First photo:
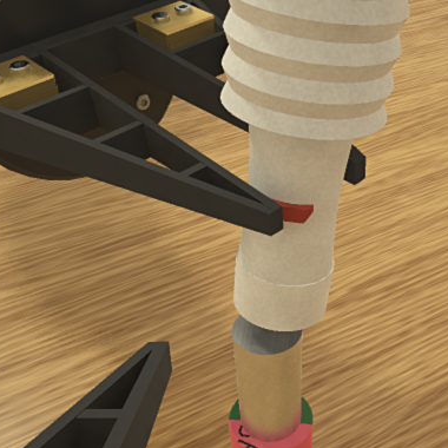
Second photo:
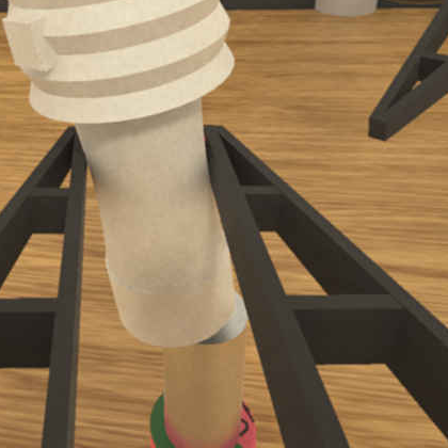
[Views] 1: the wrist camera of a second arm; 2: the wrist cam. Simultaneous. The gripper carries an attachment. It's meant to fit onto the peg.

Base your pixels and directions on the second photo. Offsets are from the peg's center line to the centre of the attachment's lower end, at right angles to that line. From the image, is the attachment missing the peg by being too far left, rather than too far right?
Yes
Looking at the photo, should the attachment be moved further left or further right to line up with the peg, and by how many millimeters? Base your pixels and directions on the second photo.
Further right, 5.6 mm
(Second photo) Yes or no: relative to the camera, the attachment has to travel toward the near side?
No
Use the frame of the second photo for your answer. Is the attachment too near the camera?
Yes
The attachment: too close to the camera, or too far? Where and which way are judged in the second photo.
Too close
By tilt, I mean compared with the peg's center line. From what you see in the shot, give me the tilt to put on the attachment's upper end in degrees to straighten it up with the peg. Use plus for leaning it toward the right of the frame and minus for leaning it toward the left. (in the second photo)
8°
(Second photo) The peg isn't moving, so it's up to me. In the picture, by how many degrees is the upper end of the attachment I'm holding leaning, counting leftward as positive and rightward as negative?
8°
